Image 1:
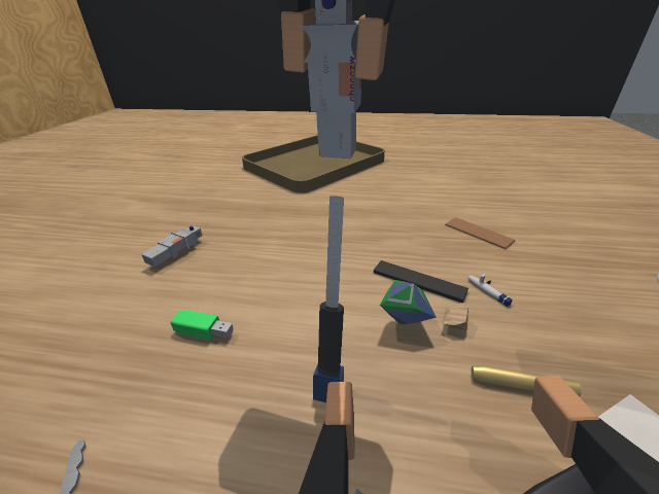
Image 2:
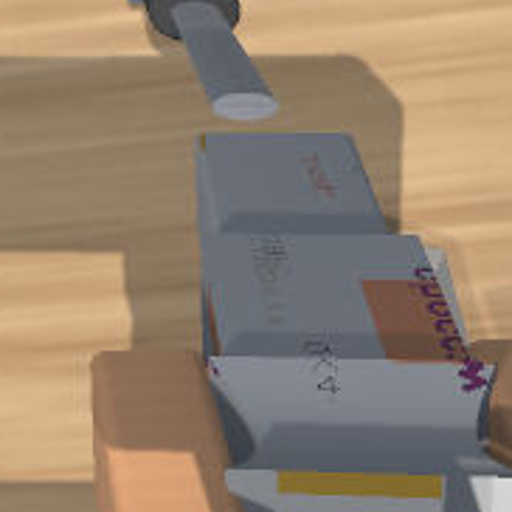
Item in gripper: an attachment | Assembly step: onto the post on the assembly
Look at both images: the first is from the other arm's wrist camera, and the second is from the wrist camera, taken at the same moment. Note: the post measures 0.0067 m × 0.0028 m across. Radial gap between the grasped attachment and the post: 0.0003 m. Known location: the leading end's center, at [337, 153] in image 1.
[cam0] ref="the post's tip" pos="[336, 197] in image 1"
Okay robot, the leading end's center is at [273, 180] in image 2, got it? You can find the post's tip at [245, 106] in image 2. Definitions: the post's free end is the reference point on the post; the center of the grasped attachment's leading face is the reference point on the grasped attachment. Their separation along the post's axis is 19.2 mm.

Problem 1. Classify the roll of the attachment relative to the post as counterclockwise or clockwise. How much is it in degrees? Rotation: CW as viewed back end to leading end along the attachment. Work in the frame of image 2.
0°

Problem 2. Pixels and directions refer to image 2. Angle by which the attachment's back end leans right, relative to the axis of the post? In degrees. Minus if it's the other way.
1

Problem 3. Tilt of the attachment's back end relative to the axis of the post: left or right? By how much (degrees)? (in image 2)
1° right

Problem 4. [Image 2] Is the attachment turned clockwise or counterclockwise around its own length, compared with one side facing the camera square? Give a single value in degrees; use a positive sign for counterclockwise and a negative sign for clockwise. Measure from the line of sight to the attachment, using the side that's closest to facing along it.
-13

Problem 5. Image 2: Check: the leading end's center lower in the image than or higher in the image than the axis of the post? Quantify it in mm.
2.2 mm lower

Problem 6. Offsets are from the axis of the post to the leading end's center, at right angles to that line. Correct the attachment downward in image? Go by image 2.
No

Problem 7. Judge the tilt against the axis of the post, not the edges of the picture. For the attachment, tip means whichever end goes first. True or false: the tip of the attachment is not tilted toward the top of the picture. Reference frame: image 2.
False
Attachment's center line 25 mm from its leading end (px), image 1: [336, 88]
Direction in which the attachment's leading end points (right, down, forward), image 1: [0.04, 0.79, 0.62]
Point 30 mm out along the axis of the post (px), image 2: [289, 190]
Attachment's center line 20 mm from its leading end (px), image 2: [311, 320]
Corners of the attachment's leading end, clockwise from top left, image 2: [194, 131], [352, 131], [351, 229], [196, 227]
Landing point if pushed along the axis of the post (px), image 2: [246, 127]
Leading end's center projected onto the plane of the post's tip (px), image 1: [335, 198]

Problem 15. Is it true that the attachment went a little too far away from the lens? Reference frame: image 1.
No

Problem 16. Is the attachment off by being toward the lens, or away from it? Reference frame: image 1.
Toward the lens, 2.1 mm.
